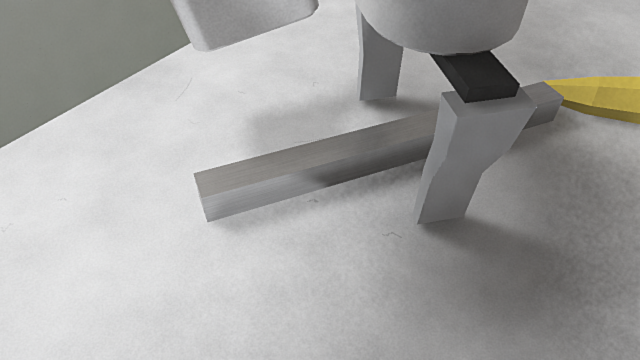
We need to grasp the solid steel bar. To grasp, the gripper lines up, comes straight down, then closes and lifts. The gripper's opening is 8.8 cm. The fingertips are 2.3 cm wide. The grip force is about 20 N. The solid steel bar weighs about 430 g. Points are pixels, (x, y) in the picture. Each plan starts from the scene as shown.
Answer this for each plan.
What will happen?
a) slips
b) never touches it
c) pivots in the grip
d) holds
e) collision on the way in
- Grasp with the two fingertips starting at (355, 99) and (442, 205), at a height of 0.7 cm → d
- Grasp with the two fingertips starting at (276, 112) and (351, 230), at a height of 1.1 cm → d
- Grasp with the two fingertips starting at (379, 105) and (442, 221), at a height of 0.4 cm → d
